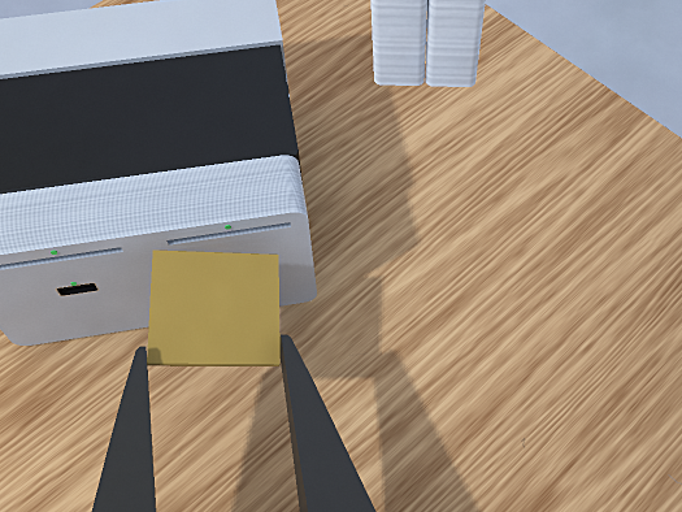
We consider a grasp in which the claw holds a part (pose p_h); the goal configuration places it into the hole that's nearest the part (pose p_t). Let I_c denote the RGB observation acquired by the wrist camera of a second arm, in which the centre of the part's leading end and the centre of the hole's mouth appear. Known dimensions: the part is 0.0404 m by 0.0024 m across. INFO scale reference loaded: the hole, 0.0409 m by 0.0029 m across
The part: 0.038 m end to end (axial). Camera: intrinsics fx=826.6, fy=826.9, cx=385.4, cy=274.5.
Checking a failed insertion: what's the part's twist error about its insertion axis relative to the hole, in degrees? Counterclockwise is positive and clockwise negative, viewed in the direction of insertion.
-11°

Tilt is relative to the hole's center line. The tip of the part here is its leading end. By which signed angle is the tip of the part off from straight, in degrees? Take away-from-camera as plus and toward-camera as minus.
-8°

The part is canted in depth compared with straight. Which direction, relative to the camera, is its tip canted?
Toward the camera

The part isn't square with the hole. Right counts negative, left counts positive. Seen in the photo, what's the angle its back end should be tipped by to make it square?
-6°

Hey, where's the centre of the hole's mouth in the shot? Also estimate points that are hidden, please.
x=229, y=233

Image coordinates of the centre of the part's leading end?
x=216, y=253

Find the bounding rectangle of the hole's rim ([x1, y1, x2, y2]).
[166, 222, 291, 245]

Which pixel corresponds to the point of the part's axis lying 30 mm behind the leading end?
x=214, y=340

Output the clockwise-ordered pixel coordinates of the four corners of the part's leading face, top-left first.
x=152, y=249, x=278, y=254, x=277, y=257, x=153, y=252

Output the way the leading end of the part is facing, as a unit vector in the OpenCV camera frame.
[-0.06, -0.92, 0.39]

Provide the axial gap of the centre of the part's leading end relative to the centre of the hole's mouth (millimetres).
7.0 mm

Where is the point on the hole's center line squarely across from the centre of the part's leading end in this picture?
x=231, y=251

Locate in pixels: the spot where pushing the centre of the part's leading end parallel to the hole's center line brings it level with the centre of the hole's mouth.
x=214, y=235
